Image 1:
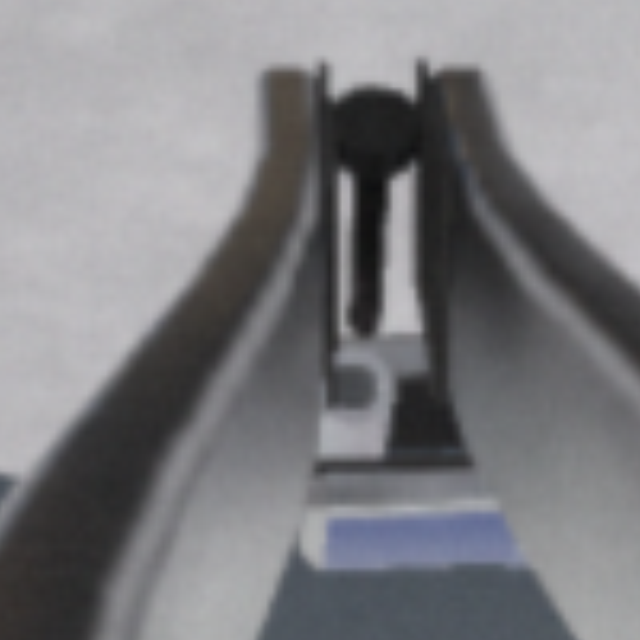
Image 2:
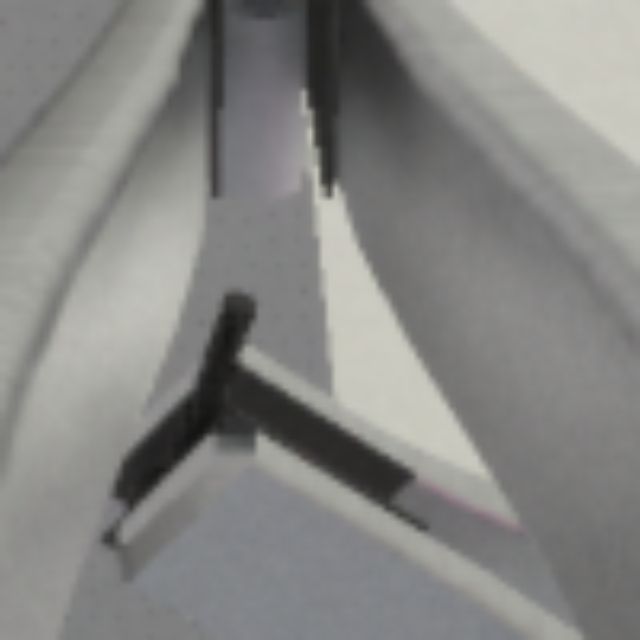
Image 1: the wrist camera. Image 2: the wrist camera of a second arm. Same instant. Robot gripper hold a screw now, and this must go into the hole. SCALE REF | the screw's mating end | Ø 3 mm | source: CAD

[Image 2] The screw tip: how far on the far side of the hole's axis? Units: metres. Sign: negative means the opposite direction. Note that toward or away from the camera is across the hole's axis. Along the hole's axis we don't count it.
-0.0004

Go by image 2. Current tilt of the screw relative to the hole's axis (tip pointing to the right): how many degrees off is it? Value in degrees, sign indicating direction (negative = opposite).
15

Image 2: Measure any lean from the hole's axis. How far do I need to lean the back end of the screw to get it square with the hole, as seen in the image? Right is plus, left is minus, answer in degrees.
15°

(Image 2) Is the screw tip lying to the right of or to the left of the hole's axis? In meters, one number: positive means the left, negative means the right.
0.0010
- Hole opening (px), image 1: x=353, y=386
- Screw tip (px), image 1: x=364, y=323
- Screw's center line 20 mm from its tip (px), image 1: x=372, y=152
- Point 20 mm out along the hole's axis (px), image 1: x=367, y=286
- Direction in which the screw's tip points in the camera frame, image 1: [-0.02, 0.69, 0.73]
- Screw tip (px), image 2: x=241, y=300
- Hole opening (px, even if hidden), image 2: x=256, y=179
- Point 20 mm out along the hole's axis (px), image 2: x=250, y=388
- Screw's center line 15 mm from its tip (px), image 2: x=191, y=444
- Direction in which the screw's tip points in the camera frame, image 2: [0.26, -0.90, -0.36]
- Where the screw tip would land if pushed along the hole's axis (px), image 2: x=244, y=181
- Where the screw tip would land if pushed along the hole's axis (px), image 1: x=356, y=376
